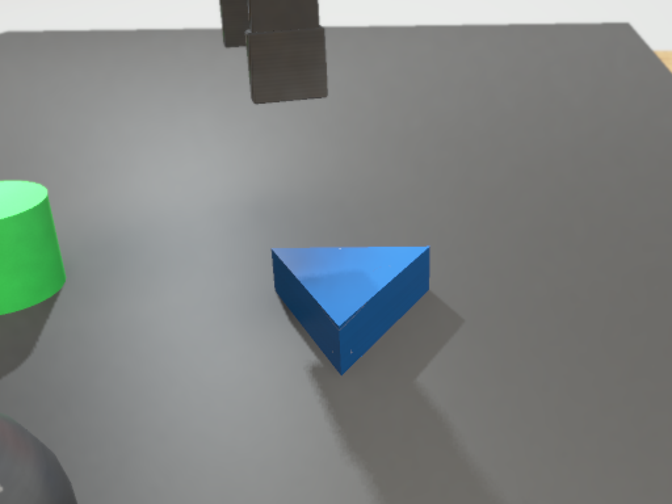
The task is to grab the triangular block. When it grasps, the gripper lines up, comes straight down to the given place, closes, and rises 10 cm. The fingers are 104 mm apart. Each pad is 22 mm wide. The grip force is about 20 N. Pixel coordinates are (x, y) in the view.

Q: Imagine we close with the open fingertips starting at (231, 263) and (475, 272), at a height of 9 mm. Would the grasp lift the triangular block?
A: Yes
